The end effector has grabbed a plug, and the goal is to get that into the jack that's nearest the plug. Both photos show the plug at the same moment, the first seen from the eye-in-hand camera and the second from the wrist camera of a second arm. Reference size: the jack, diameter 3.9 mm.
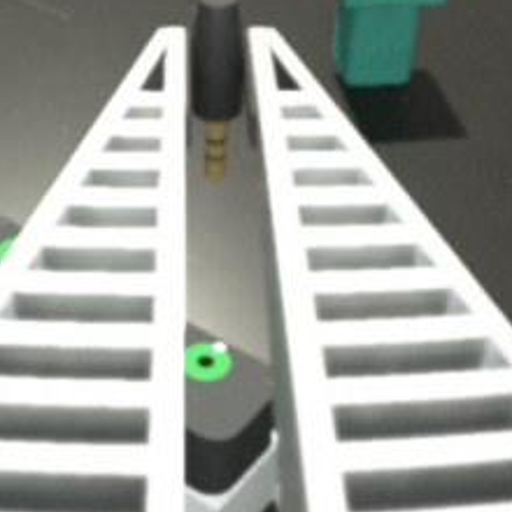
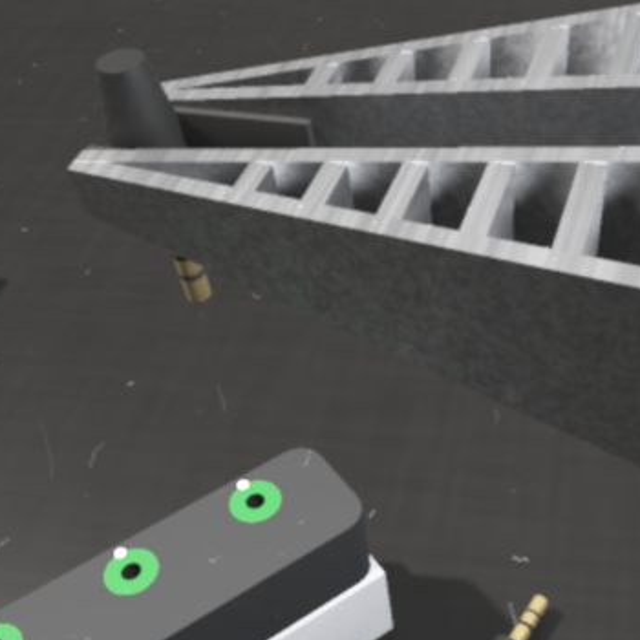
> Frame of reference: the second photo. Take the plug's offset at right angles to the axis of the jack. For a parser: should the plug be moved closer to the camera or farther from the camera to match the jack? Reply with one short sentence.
It should be moved farther from the camera.
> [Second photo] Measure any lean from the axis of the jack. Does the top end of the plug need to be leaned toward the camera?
No
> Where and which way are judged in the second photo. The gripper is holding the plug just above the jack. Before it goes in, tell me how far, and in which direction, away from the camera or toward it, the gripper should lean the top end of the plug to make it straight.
2 degrees, away from the camera
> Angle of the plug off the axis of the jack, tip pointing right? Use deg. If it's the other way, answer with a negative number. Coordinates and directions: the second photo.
1
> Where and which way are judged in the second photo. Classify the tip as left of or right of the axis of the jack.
right
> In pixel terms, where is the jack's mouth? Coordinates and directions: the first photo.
(205, 361)
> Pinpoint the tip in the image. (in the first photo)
(215, 175)
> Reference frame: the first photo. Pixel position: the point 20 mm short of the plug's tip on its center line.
(216, 77)
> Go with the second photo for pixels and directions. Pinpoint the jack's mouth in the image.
(255, 501)
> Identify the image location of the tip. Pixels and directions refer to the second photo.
(200, 296)
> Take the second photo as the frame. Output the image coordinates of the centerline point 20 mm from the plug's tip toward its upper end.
(158, 174)
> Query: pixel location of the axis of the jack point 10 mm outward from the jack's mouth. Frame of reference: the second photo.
(244, 467)
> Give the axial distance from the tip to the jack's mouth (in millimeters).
49.9
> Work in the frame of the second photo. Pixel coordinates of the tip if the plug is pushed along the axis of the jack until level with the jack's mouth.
(264, 506)
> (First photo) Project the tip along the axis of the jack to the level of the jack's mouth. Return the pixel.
(202, 369)
